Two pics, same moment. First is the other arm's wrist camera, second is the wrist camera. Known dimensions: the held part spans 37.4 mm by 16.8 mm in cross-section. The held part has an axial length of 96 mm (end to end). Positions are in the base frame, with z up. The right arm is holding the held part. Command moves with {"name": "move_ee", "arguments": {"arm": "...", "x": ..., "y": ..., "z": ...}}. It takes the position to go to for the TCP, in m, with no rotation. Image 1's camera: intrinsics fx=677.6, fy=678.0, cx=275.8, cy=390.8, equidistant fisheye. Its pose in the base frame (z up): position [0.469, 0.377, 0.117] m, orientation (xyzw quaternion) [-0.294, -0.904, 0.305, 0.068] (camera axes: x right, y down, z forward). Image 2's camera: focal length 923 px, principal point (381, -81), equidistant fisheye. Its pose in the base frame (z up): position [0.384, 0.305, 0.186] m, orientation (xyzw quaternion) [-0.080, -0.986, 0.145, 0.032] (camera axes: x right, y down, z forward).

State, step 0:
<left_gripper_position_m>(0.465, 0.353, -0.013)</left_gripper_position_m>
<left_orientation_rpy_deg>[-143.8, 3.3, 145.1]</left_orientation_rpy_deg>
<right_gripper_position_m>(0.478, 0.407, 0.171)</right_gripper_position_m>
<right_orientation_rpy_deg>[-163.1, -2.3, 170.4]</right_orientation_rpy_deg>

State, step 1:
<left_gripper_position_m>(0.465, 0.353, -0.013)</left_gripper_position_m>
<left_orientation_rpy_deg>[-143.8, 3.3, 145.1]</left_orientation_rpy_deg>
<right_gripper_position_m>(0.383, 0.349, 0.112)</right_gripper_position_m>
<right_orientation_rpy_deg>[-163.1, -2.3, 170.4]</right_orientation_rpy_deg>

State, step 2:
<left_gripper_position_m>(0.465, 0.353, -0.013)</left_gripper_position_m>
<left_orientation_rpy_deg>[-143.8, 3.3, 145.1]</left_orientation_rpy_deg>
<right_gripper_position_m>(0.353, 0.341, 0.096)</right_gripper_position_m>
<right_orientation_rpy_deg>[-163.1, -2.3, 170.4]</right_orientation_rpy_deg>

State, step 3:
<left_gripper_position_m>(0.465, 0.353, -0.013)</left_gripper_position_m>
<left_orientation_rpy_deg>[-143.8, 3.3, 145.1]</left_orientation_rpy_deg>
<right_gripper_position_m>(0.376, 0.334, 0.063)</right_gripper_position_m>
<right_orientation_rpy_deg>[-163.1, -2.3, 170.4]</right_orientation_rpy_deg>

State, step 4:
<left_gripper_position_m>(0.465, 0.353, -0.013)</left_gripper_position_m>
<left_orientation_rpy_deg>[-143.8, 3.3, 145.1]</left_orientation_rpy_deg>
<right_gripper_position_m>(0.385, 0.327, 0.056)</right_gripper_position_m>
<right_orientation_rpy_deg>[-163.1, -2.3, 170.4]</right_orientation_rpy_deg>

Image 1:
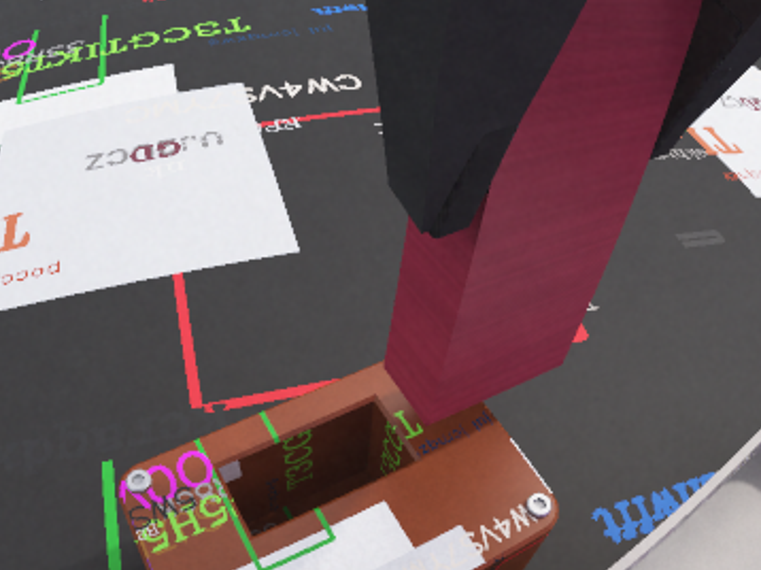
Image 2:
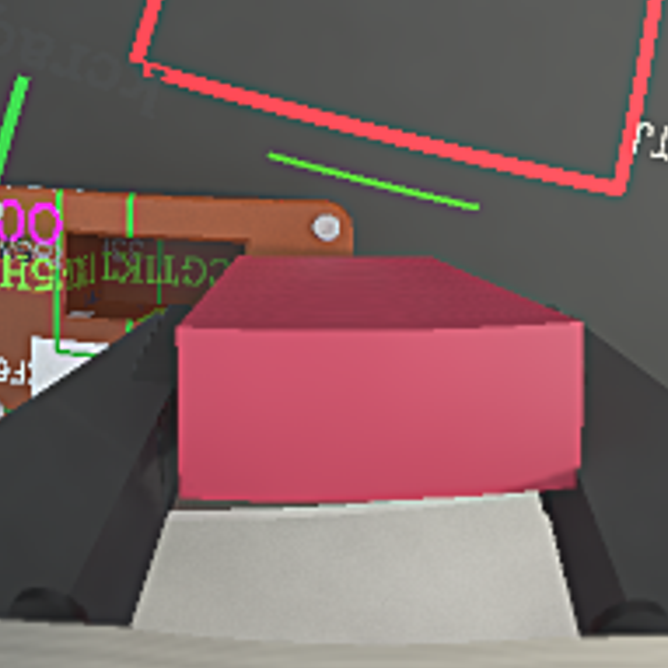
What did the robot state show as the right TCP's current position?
(0.385, 0.327, 0.056)
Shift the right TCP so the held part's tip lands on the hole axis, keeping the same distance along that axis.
{"name": "move_ee", "arguments": {"arm": "right", "x": 0.422, "y": 0.319, "z": 0.056}}
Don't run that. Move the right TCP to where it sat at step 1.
{"name": "move_ee", "arguments": {"arm": "right", "x": 0.383, "y": 0.349, "z": 0.112}}
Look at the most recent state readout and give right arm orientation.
[-163.1, -2.3, 170.4]
